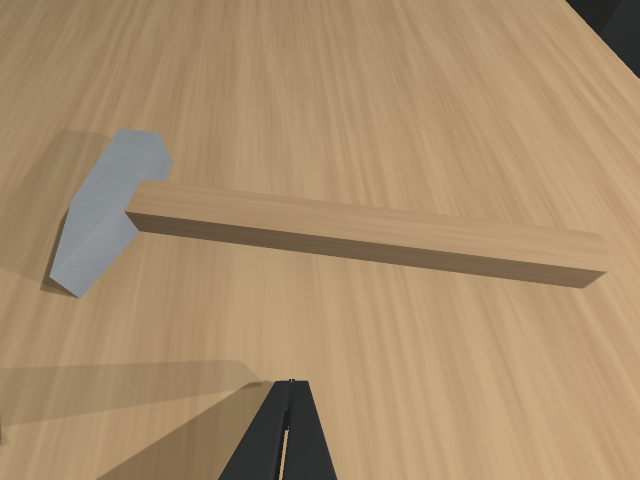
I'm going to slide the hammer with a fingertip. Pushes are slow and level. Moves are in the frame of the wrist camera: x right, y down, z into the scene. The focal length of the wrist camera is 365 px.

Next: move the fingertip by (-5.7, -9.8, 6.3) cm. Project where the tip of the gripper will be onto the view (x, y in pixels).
(189, 145)

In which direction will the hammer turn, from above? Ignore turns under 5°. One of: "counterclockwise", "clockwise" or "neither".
counterclockwise
